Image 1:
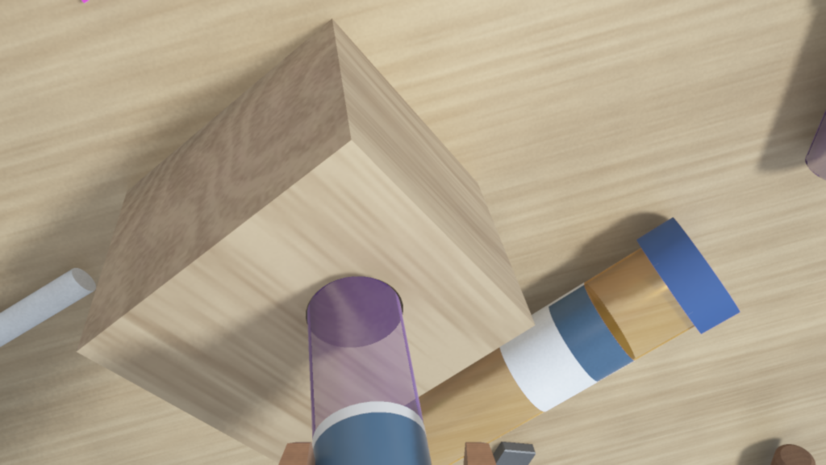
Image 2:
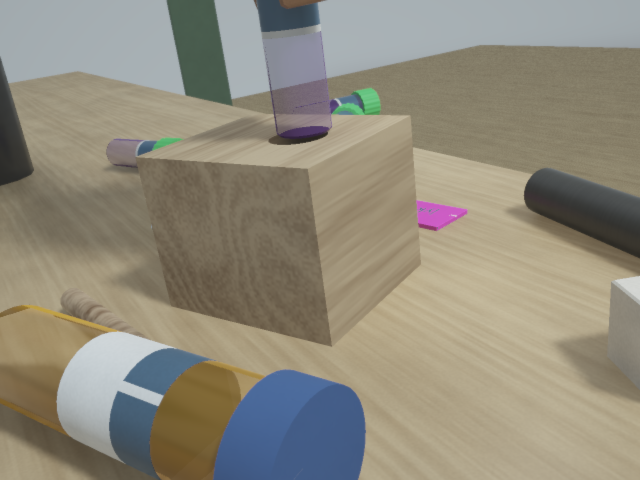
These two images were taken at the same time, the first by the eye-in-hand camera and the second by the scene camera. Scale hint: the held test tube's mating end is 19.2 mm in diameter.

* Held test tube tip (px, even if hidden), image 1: (353, 308)
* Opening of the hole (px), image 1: (355, 313)
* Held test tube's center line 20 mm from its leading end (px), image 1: (362, 382)
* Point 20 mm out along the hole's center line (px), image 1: (363, 387)
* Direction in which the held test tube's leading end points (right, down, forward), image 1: [-0.15, -0.60, 0.78]
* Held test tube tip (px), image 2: (304, 132)
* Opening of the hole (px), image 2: (298, 136)
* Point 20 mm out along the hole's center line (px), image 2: (289, 77)
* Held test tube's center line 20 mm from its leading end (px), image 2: (296, 72)
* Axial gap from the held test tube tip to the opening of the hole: 0.0011 m
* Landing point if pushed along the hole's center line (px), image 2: (305, 135)
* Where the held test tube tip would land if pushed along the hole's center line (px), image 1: (353, 304)
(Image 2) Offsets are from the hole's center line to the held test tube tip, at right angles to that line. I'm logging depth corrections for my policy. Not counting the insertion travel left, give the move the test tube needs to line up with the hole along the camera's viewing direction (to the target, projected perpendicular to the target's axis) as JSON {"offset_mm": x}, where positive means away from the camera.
{"offset_mm": -0.9}
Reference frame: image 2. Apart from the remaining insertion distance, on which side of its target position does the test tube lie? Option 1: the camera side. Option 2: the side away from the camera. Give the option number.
2
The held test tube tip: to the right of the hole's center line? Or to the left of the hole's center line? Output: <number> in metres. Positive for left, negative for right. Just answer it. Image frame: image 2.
-0.0025
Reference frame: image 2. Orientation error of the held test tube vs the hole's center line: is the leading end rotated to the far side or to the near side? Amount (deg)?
0 degrees
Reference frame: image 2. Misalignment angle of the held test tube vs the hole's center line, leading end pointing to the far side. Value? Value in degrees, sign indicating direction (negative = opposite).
0
